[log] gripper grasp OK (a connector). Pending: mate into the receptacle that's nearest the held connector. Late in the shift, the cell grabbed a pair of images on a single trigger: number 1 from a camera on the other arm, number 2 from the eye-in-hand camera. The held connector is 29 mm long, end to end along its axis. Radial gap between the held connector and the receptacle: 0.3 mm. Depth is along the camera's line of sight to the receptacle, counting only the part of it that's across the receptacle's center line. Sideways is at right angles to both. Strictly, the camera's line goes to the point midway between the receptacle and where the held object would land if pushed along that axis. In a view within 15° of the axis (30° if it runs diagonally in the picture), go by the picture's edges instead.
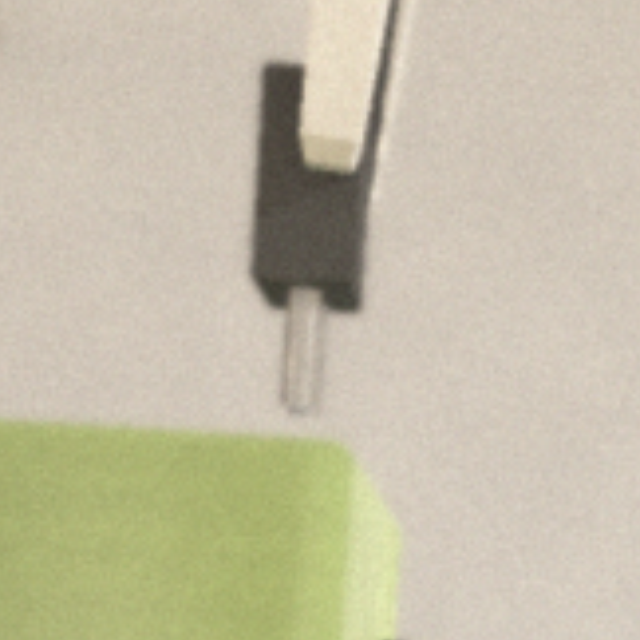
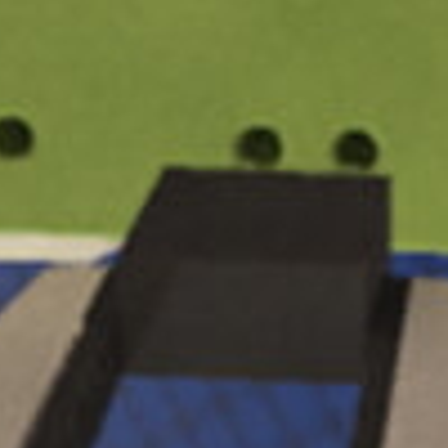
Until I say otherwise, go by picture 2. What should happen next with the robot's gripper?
It's lined up and straight, so guide it straight in.
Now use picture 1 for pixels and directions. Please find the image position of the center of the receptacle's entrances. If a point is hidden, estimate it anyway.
(298, 509)
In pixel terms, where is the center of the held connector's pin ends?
(301, 411)
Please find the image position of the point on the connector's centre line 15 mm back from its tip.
(311, 244)
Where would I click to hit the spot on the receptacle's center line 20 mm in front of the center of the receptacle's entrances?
(312, 286)
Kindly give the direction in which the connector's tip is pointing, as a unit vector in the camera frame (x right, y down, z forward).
[-0.06, 1.00, 0.01]
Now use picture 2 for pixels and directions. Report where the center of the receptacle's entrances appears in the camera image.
(307, 150)
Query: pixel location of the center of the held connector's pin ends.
(295, 181)
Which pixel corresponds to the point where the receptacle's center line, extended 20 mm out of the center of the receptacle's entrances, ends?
(277, 234)
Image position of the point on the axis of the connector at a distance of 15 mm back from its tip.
(270, 248)
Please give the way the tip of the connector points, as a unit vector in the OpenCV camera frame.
[0.02, -0.36, 0.93]
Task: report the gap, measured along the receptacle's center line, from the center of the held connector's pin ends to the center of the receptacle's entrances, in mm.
8.8
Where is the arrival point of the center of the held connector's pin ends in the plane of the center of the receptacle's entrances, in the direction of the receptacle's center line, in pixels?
(308, 147)
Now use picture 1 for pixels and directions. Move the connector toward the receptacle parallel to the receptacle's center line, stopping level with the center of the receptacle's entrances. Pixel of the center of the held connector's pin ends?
(295, 508)
